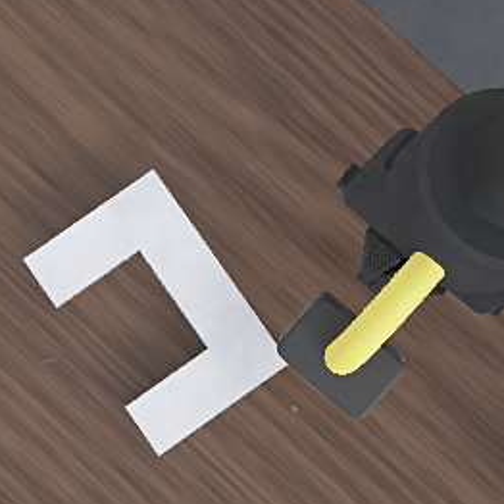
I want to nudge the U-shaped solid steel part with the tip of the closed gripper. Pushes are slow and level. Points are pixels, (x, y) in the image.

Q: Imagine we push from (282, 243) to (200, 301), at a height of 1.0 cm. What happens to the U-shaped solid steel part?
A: It slides, and turns clockwise by about 5° (seen from above).

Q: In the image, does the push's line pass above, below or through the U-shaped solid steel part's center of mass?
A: Below it
